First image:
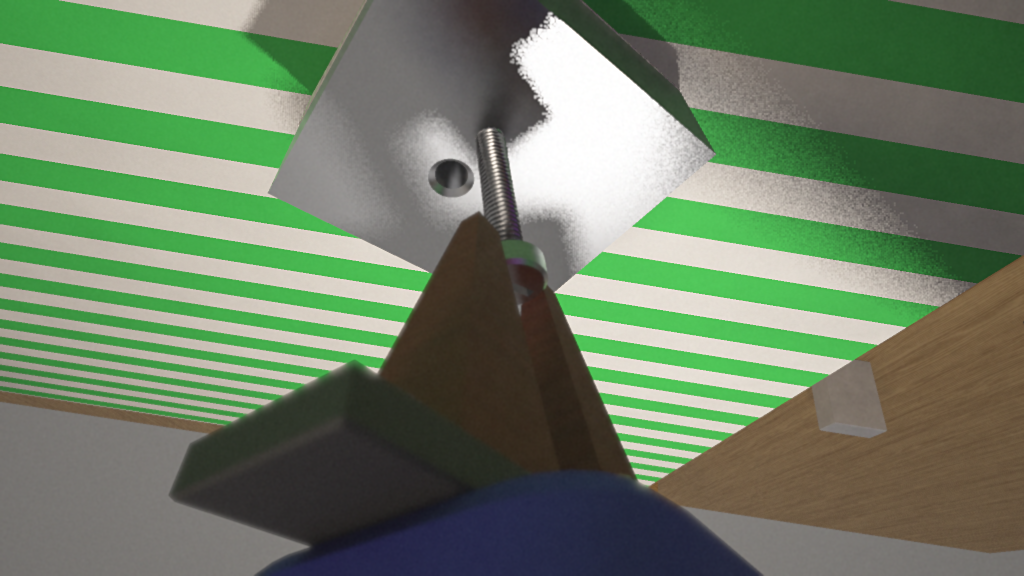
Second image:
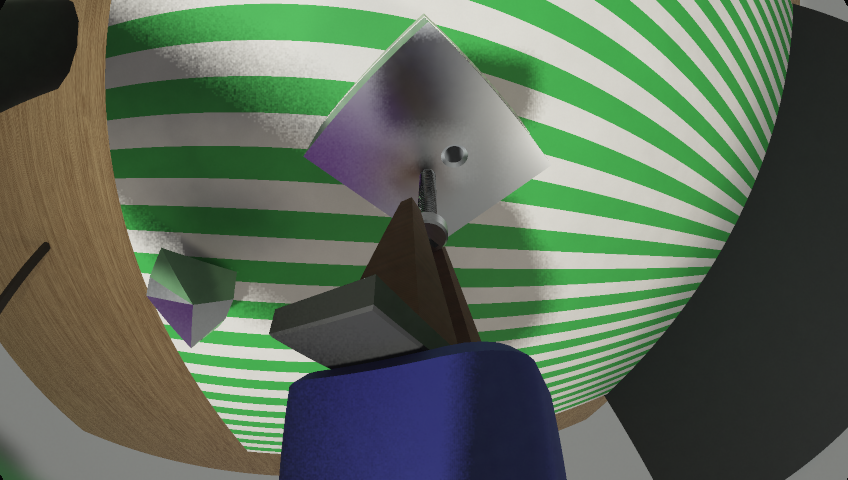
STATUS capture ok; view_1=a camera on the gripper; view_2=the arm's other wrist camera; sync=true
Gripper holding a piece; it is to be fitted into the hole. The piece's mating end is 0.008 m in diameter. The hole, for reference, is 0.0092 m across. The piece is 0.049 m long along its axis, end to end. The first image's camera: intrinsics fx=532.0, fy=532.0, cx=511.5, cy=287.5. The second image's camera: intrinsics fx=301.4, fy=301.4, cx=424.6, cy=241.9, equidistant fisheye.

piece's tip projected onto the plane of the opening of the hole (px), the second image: (427, 175)
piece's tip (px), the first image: (490, 139)
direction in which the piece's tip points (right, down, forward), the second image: [0.01, -0.64, 0.77]
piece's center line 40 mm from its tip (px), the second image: (427, 224)
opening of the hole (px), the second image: (454, 156)
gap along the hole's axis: 1 mm
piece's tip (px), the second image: (427, 175)

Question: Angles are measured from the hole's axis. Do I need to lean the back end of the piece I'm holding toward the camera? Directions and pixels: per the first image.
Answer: Yes.

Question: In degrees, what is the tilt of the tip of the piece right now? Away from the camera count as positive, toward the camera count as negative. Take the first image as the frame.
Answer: -5°
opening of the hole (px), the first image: (451, 178)
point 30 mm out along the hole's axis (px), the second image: (463, 194)

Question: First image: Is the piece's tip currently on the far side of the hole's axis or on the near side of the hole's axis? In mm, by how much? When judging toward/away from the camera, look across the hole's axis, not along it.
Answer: near side, 13 mm

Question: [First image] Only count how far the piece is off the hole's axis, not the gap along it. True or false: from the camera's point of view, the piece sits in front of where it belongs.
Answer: True
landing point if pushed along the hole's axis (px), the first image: (490, 138)
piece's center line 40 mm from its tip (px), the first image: (506, 254)
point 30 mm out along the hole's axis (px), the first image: (446, 251)
